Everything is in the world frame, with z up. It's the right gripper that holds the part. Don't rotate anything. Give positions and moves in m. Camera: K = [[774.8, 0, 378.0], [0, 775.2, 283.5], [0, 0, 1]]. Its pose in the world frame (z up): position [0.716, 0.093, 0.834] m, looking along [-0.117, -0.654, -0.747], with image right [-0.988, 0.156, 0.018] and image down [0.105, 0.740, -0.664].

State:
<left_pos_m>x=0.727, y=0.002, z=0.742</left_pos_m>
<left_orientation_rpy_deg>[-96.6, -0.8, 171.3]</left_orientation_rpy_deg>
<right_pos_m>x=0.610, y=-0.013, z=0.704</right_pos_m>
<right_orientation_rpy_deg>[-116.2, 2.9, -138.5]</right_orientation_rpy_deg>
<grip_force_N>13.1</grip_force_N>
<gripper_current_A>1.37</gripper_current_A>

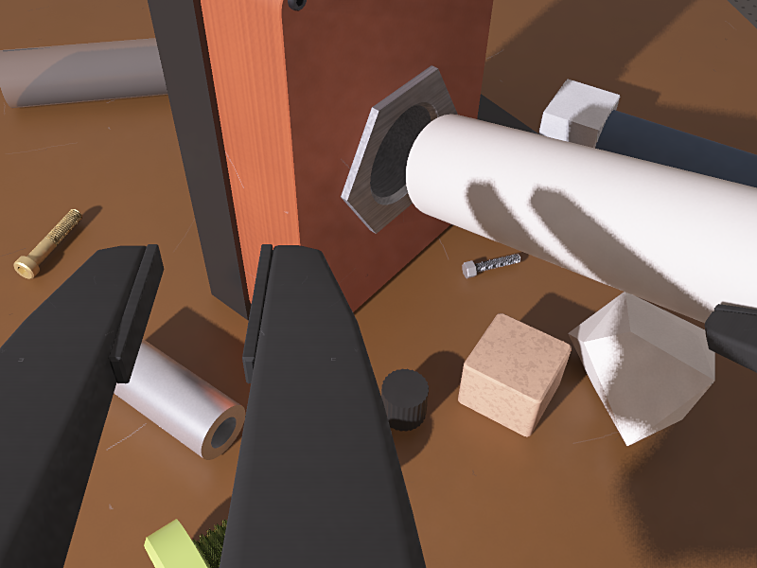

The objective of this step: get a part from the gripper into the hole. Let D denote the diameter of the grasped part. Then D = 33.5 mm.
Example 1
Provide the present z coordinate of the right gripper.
0.704 m
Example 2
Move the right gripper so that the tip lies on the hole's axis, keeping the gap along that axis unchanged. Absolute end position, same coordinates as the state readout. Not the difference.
x=0.607, y=-0.016, z=0.696
